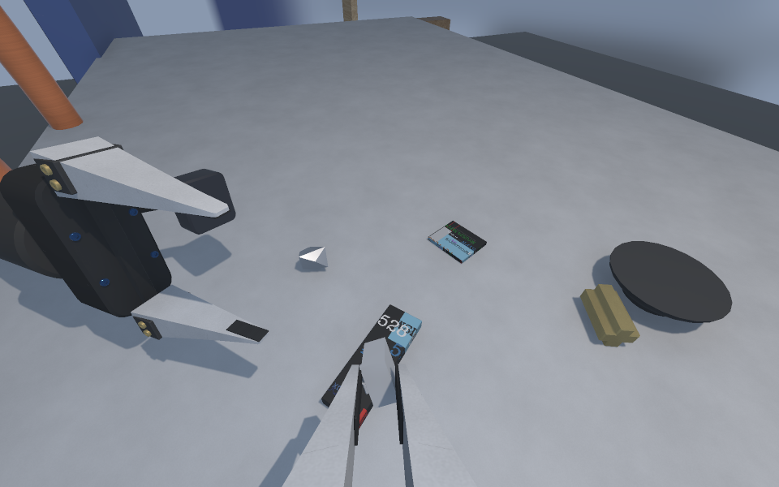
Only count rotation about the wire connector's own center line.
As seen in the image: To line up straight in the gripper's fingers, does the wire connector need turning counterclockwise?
no
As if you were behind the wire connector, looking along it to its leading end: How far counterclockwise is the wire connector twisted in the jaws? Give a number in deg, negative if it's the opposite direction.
+18
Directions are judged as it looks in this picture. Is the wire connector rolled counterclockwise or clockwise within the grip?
counterclockwise
